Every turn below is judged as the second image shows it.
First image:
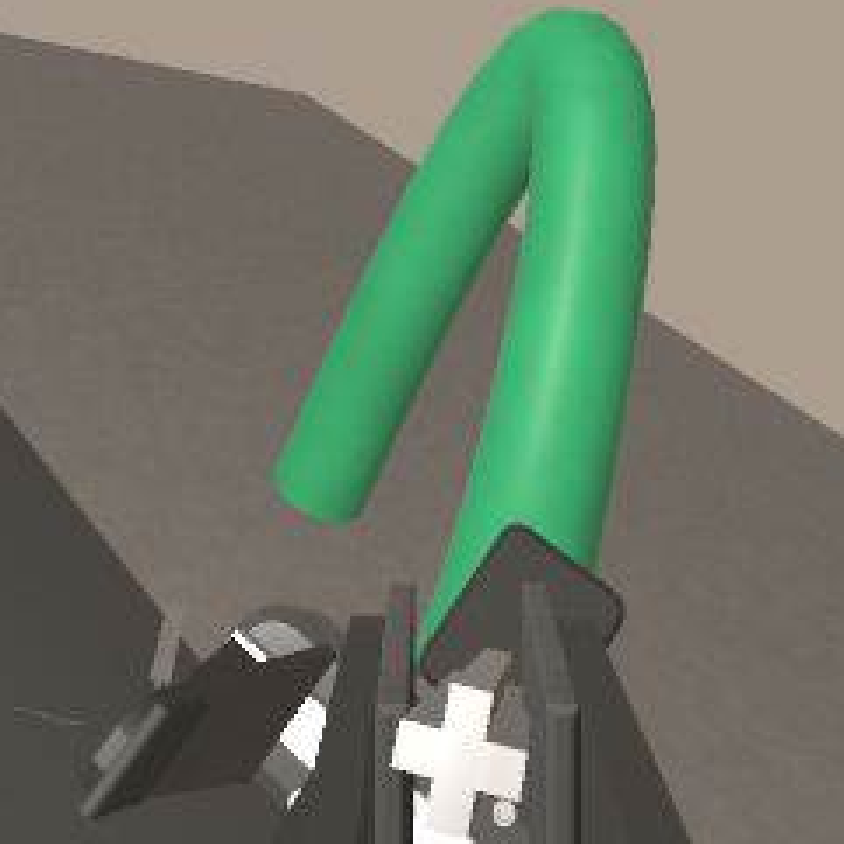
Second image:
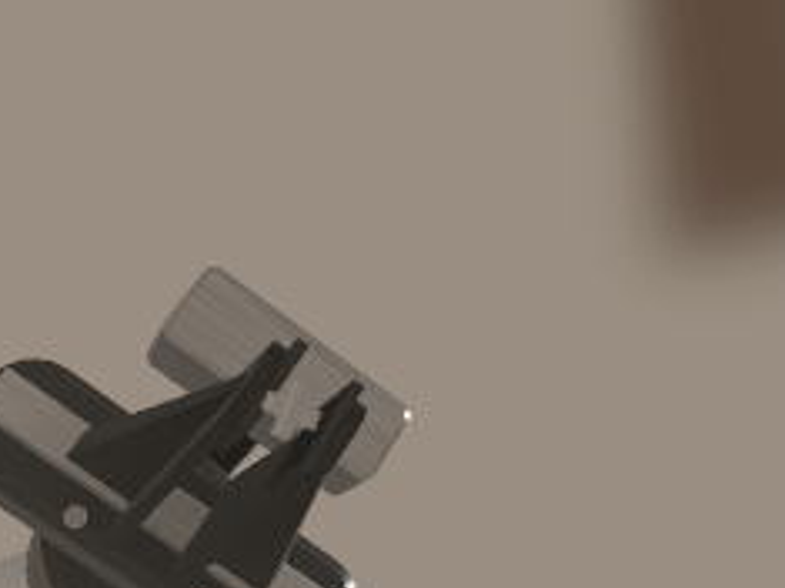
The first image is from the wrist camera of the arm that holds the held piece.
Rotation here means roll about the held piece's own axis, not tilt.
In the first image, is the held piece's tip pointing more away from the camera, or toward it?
Away
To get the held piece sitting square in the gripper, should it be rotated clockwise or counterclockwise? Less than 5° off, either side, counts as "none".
Clockwise
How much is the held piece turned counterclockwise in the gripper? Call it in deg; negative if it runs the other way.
+13
